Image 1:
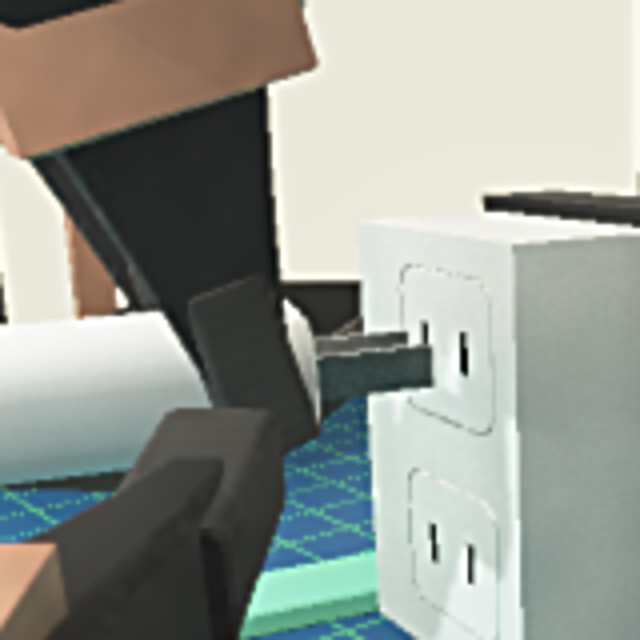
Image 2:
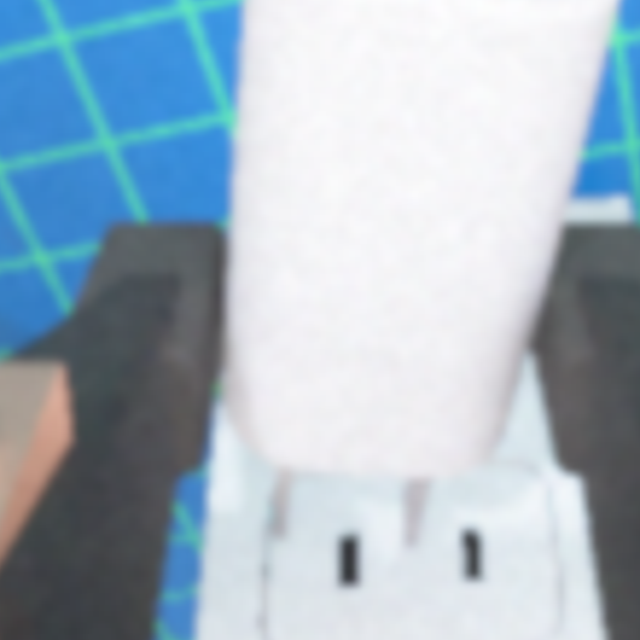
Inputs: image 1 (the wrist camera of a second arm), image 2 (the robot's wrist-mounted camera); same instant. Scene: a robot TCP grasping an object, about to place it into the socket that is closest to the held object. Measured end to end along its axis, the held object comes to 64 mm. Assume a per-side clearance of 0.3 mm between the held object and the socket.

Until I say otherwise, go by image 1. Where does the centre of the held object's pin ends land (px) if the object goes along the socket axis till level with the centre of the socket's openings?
(462, 351)
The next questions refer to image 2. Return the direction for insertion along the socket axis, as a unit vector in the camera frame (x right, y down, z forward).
[0.08, 0.75, 0.66]
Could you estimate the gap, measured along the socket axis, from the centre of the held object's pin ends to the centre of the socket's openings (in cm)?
0.7 cm
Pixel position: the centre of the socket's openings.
(410, 557)
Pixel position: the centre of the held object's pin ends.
(344, 521)
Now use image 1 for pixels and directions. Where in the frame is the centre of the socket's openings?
(444, 348)
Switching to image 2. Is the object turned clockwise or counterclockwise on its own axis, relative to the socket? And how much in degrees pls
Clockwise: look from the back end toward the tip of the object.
0°
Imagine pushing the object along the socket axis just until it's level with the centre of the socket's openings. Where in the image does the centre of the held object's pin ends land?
(351, 563)
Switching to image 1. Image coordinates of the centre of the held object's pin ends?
(421, 357)
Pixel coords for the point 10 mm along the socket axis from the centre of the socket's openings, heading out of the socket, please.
(387, 355)
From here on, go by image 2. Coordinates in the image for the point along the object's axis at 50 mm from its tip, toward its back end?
(411, 96)
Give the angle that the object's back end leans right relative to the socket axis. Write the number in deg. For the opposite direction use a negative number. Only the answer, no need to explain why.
11
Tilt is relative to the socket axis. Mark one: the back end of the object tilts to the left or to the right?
right
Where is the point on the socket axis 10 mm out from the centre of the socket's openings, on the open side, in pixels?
(403, 498)
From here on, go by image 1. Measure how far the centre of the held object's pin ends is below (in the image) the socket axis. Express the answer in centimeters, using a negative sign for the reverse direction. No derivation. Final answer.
0.1
